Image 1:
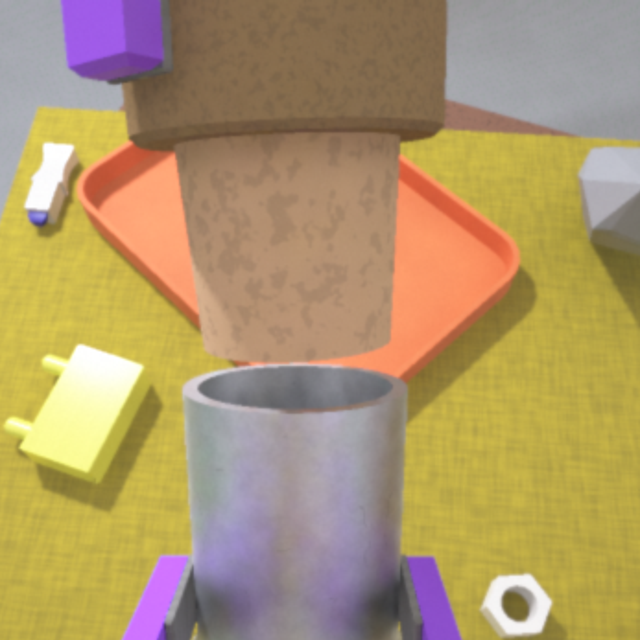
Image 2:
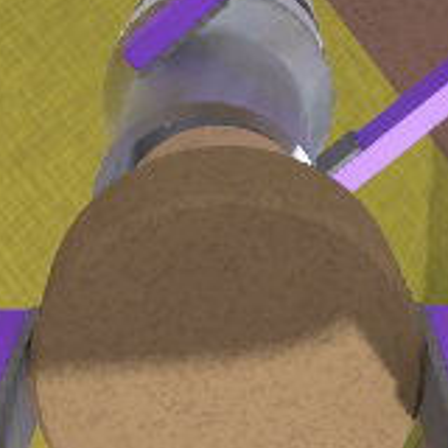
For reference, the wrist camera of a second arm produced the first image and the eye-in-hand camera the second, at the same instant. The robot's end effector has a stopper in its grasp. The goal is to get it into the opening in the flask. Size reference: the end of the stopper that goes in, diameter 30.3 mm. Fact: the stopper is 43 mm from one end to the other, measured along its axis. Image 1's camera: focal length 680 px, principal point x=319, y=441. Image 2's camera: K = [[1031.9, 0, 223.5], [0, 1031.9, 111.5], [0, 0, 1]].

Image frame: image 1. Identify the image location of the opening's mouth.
x=295, y=384
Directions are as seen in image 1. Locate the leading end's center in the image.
x=297, y=340
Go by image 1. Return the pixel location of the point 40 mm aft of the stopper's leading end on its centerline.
x=282, y=39
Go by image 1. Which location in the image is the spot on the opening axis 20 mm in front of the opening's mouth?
x=294, y=254
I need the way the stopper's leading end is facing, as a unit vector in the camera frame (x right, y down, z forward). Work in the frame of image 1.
[0.04, 0.94, 0.34]
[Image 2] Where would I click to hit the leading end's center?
x=217, y=217
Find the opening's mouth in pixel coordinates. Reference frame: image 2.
x=206, y=211
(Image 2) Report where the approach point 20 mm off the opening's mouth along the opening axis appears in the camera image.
x=200, y=270
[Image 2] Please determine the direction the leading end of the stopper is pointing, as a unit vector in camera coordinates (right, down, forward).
[-0.04, -0.30, 0.95]
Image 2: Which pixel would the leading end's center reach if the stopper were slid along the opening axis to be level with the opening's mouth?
x=218, y=197
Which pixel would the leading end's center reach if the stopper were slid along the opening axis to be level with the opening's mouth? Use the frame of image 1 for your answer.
x=298, y=388
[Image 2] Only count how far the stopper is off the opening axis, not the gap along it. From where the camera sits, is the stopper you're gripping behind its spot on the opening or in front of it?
In front
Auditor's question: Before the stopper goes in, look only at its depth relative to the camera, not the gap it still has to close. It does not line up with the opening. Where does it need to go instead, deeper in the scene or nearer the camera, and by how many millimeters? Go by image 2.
Deeper in the scene, 2.5 mm
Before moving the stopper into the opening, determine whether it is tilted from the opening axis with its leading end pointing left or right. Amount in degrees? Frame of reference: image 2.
left, 3.5°
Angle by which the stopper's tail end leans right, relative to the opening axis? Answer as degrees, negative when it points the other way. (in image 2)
+3.5
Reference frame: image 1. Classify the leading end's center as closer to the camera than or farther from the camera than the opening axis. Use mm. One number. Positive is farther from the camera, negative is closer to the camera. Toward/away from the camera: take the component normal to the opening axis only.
-3.0
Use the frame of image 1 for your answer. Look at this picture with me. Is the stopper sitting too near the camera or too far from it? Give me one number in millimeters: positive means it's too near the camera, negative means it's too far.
+3.0 mm
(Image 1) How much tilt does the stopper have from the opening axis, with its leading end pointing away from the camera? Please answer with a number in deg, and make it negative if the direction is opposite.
+2.6
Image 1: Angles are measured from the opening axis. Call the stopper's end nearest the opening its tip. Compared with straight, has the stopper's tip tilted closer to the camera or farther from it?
Farther from the camera.
